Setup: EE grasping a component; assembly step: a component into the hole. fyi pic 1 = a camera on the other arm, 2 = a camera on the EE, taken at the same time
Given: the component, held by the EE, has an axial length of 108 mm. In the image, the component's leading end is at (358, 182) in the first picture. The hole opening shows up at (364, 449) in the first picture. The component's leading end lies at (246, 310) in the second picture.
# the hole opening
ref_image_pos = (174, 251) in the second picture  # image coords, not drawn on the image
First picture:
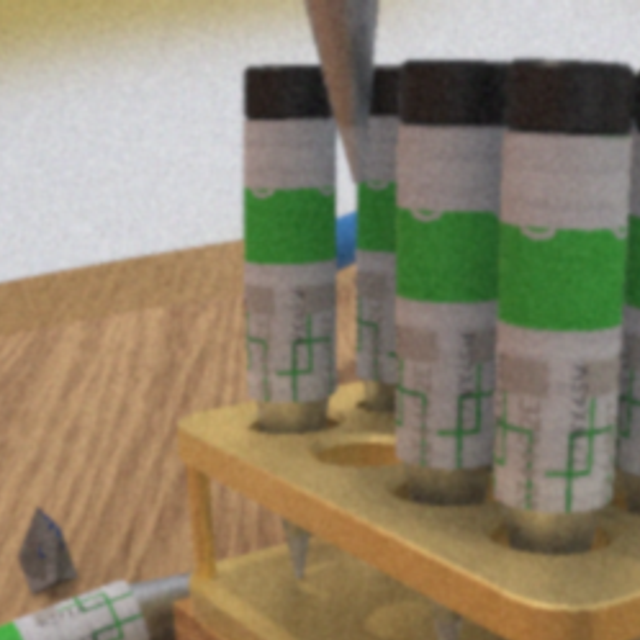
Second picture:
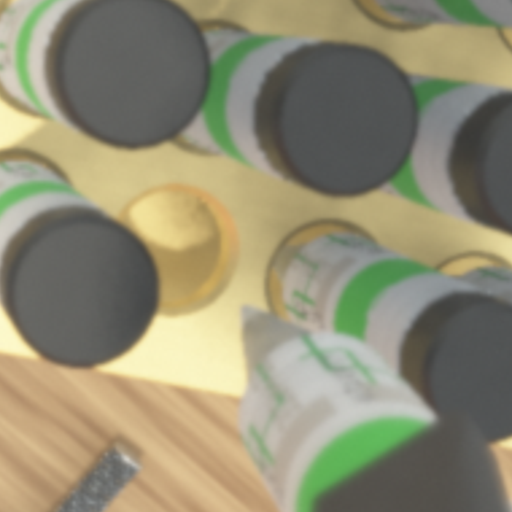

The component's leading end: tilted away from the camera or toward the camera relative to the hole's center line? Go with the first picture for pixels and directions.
away
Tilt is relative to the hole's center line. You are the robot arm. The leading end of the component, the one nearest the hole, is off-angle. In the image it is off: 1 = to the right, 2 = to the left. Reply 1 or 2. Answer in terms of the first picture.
1
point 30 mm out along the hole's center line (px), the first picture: (363, 294)
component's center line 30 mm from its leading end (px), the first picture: (343, 19)
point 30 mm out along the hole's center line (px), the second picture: (216, 280)
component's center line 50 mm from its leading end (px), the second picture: (338, 438)
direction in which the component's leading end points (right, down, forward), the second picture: [-0.21, -0.31, 0.93]
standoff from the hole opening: 51 mm
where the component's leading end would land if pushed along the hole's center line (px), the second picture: (169, 255)
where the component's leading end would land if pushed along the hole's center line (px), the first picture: (358, 449)
